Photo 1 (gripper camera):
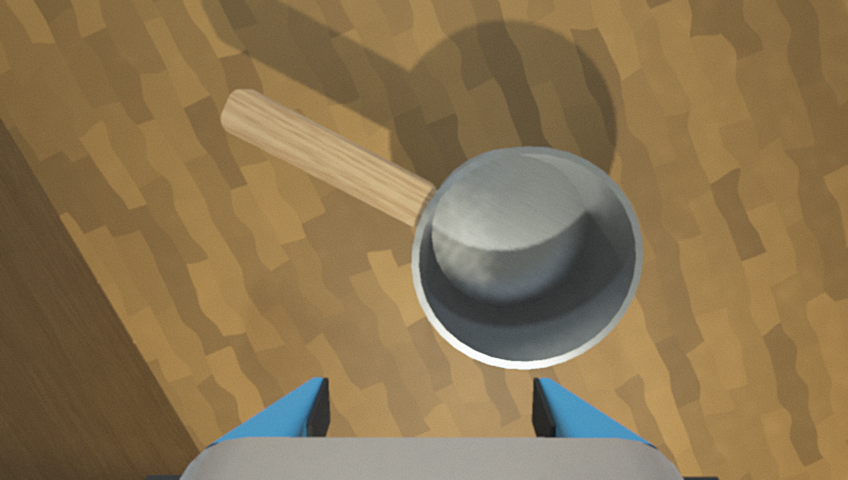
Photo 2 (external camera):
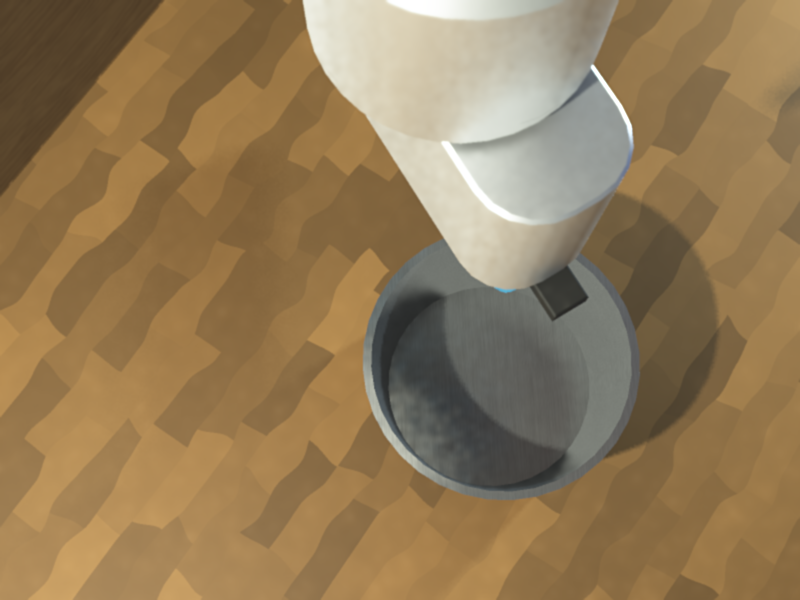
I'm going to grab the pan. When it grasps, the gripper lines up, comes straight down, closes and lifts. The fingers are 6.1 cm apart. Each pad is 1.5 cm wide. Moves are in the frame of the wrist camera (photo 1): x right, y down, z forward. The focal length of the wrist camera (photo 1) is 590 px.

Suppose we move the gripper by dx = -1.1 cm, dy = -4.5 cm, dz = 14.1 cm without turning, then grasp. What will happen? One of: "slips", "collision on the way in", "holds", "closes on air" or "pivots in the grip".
holds
